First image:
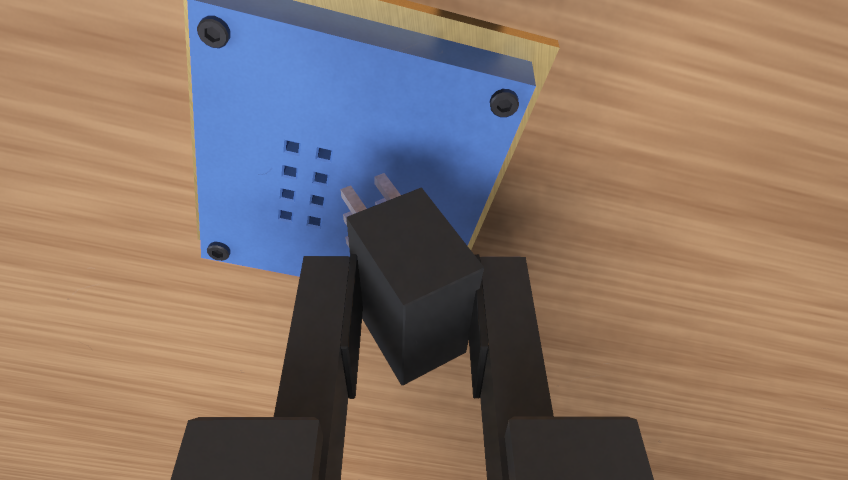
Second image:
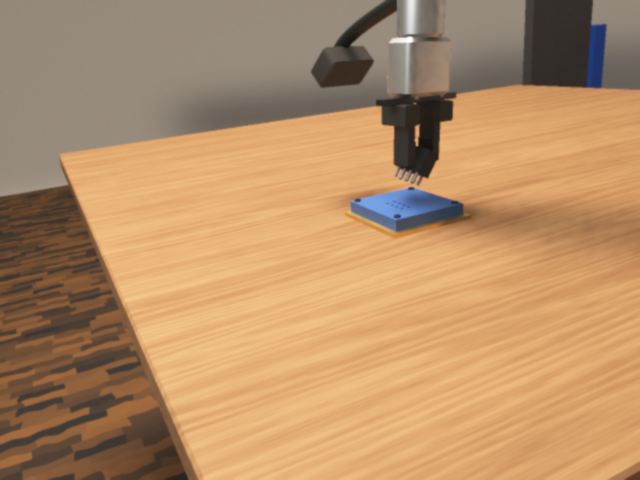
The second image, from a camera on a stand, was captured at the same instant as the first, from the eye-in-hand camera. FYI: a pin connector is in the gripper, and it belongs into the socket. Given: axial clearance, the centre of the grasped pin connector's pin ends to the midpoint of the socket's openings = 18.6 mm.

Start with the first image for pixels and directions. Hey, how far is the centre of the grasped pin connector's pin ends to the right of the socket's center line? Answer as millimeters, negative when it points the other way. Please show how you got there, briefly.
Leading end at (365, 220), socket at (303, 187)
Gap along the axis ≈ 18.6 mm
Pushed straight in, it lands at (374, 171)
Its miss has a component of 64.3 px to the right
Scale that way ≈ 3.92 px/mm
Offset = 64.3 / 3.92 = 16.4 mm
=> 16.4
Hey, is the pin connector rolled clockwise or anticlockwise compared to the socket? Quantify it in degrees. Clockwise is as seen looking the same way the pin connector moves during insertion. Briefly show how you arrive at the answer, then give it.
Across its leading end, its midline runs from (344, 229) to (385, 212)
Matched to the socket, that would run from (344, 225) to (384, 216)
So it's rolled about 13° anticlockwise
=> 13° anticlockwise
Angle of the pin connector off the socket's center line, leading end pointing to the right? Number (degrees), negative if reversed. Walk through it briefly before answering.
Leading end at (365, 220)
30 mm back along its center line: (431, 319)
If it were straight, that would be at (345, 326)
The difference has a component of 83.0 px to the right
At about 4.96 px/mm, that's 83.0 / 4.96 = 16.7 mm
Its back end leans asin(16.7 / 30) = 34° that way, so its leading end points to the left
=> -34
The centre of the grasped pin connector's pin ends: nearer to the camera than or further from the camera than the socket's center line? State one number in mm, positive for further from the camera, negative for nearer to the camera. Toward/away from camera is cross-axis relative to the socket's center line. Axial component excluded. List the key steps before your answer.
The first image: leading end at (365, 220), socket at (303, 187)
The second image: leading end at (406, 180), socket at (398, 205)
Let g be the gap along the axis, d the offset away from the first image's camera, and s the offset to the right in the first image
s ≈ 16.4 mm
In the first image it looks 3.1 mm out along the axis: 0.67 g + 0.74 d - 0.06 s = 3.1
In the second image it looks 22.9 mm out along the axis: 0.96 g - 0.24 d + 0.14 s = 22.9
Solving: g = 18.6 mm, d = -11.3 mm
=> -11.3
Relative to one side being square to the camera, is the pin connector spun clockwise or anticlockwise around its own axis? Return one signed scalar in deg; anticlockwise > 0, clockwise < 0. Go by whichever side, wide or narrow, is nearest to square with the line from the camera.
-19
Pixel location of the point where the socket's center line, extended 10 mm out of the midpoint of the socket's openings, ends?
(295, 212)
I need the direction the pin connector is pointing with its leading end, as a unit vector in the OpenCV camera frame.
[-0.51, -0.69, 0.52]
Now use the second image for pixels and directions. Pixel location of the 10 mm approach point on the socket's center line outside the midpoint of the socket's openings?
(397, 194)
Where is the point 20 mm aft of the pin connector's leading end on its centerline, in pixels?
(415, 162)
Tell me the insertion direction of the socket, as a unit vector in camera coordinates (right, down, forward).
[0.08, 0.93, 0.34]
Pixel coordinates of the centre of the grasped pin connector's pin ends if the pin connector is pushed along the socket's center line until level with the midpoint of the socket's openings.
(406, 199)
